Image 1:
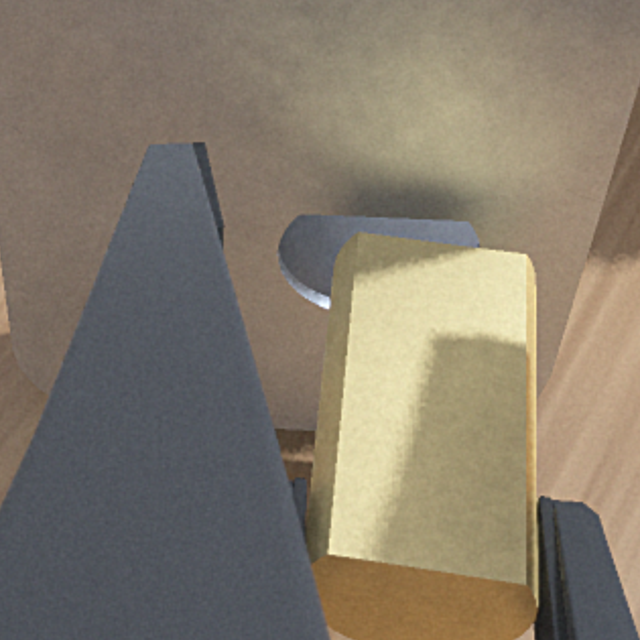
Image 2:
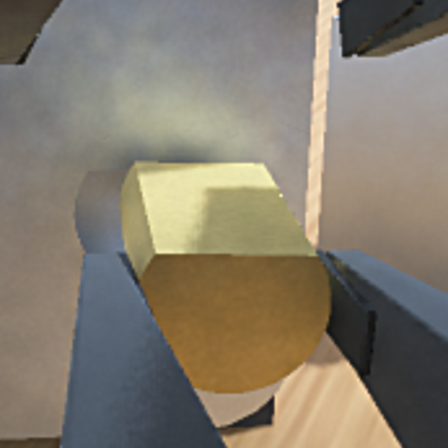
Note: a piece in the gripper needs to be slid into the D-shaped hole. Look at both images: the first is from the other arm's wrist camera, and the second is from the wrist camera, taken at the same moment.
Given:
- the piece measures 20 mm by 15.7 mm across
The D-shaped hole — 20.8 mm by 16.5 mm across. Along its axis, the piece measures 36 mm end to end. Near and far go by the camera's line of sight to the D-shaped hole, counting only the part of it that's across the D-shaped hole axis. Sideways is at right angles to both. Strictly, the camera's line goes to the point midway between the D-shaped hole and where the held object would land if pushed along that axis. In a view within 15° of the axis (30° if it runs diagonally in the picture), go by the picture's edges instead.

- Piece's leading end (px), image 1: (433, 279)
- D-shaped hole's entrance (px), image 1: (378, 256)
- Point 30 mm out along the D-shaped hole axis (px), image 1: (386, 511)
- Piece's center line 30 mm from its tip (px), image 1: (419, 544)
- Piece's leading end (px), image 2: (196, 205)
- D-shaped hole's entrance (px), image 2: (151, 211)
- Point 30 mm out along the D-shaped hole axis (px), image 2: (193, 291)
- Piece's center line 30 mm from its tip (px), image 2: (225, 287)
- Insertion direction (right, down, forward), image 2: [-0.03, -0.35, 0.94]
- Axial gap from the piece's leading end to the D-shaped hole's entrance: 4 mm
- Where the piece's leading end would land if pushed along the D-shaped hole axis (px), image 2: (190, 196)
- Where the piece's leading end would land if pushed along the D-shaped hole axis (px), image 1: (431, 246)
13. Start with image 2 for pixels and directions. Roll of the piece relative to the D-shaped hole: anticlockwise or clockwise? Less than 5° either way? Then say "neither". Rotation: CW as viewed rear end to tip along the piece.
neither
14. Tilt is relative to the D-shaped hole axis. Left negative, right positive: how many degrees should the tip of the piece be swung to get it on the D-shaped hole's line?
-4°
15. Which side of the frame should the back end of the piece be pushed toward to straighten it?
Right
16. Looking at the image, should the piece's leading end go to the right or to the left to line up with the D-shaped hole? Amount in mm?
Left, 6 mm
